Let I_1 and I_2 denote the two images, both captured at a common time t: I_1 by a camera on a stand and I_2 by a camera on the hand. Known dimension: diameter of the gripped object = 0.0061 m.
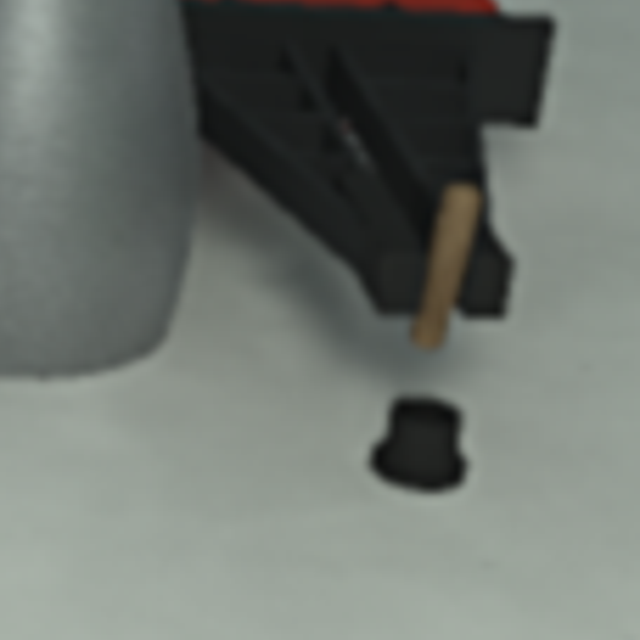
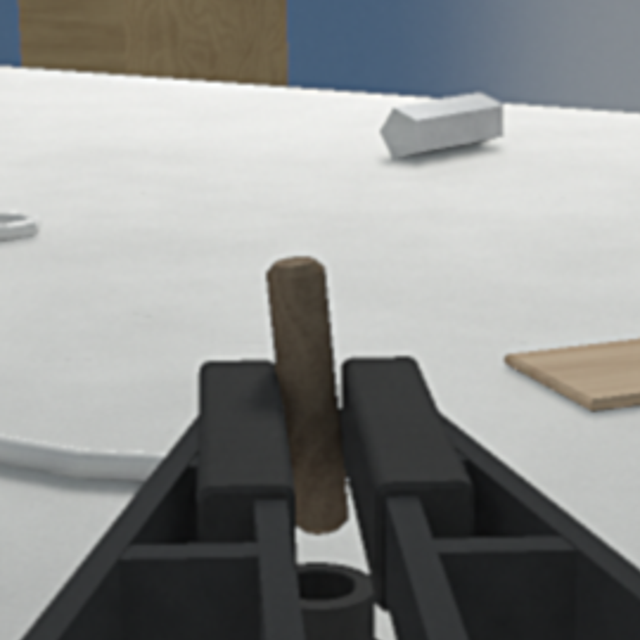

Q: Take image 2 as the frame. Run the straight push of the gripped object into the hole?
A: No. Tilt the gripped object's upper end 5 degrees to the right, pivoting on its lower end. Shift the gripped object 6.6 mm away from the viewer. Then guide it straight in.

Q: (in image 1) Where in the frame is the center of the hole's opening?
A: (426, 411)

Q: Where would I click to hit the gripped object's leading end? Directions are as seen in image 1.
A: (425, 344)

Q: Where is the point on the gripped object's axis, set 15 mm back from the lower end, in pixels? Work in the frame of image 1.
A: (446, 263)

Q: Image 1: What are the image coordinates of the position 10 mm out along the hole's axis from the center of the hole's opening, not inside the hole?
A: (435, 358)

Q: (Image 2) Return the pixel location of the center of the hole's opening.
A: (317, 584)

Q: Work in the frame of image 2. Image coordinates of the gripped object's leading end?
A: (321, 527)

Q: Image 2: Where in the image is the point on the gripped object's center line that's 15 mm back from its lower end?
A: (307, 389)

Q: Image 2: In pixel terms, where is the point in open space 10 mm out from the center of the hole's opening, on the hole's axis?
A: (316, 498)

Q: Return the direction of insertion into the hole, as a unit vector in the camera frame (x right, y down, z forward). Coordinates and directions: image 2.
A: [0.03, 0.97, 0.23]

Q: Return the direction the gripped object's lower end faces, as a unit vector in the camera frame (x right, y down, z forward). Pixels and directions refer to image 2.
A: [0.11, 0.97, 0.23]

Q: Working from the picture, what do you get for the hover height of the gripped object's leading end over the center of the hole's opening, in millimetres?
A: 9.3 mm

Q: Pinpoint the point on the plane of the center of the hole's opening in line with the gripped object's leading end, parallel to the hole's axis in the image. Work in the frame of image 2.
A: (322, 610)

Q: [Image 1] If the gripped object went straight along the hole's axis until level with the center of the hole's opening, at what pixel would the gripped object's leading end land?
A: (416, 394)

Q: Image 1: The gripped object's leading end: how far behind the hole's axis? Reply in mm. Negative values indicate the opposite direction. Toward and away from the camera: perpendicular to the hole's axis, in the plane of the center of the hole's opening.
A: 6.3

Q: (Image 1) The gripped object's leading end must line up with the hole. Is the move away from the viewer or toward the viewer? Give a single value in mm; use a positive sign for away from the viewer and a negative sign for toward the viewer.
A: -6.3
